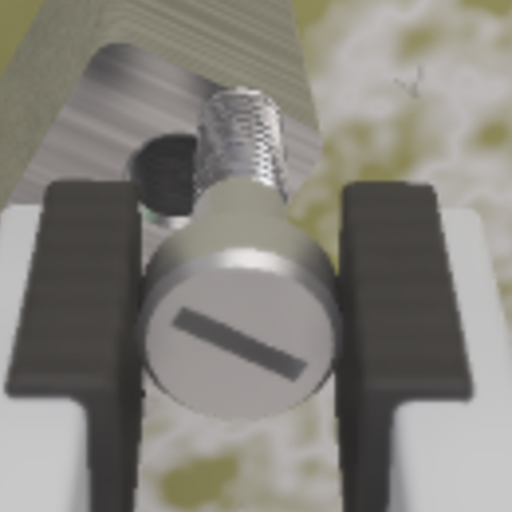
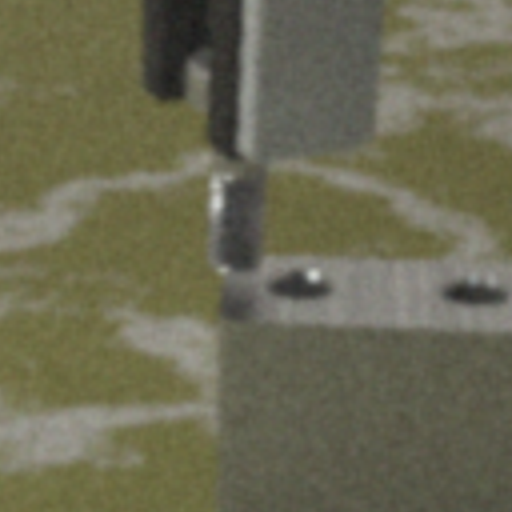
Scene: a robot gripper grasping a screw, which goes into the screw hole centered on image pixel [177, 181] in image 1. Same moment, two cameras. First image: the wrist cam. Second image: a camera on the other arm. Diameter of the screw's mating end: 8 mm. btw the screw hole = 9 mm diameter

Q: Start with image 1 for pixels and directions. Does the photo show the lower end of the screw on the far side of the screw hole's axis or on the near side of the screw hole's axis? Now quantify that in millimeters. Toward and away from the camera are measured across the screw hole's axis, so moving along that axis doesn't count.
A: near side, 7.0 mm
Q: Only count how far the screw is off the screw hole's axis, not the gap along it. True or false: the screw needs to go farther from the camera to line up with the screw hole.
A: True
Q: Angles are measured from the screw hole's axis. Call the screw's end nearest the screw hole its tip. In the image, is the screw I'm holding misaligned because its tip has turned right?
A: Yes
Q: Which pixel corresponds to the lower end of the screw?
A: (241, 123)
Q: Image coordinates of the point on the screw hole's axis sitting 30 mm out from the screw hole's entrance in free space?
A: (190, 406)
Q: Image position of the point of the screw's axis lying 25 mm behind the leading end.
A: (240, 300)
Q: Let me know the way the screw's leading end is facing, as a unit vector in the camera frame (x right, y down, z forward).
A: [0.01, -0.36, 0.93]
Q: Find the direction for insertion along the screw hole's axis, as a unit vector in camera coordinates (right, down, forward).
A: [-0.07, -0.36, 0.93]
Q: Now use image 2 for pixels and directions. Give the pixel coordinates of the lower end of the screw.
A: (234, 262)
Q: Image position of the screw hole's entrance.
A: (300, 284)
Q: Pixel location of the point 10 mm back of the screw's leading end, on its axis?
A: (237, 197)
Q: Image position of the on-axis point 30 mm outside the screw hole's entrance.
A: (306, 77)
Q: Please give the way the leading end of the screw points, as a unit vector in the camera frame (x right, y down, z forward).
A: [-0.02, 0.91, 0.42]
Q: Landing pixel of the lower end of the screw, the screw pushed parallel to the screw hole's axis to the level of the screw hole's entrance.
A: (234, 278)
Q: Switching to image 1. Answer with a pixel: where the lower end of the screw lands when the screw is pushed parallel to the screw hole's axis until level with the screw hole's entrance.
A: (239, 109)
